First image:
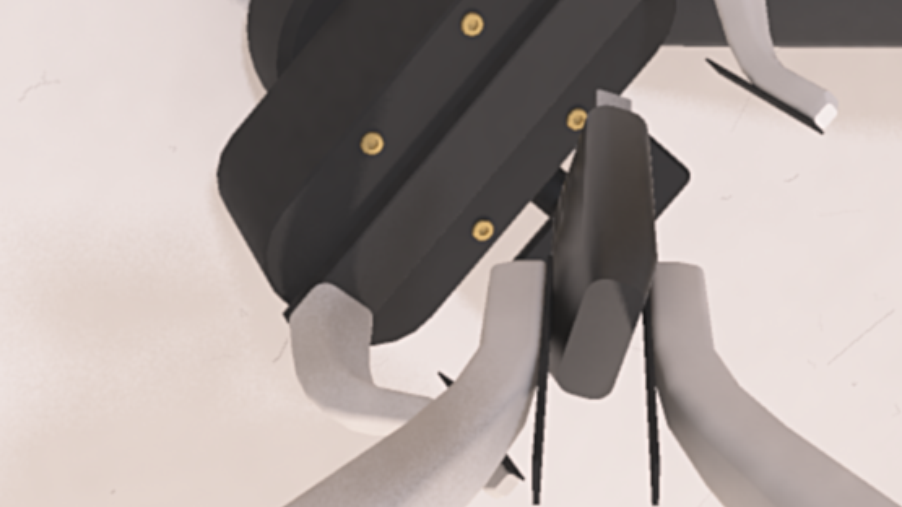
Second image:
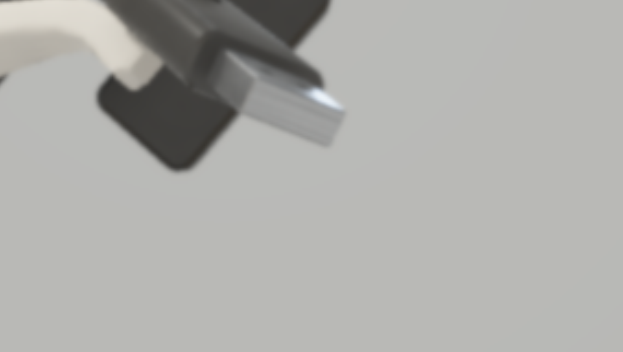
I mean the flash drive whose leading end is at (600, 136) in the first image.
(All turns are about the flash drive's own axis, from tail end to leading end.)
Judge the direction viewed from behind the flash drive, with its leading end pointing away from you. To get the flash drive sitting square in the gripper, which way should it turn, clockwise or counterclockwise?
Counterclockwise

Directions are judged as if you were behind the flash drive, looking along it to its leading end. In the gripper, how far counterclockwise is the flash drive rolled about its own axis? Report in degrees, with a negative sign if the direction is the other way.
-17

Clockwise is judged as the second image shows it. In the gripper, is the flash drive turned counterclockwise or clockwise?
Counterclockwise

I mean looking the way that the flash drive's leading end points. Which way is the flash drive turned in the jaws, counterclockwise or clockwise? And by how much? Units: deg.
17° clockwise
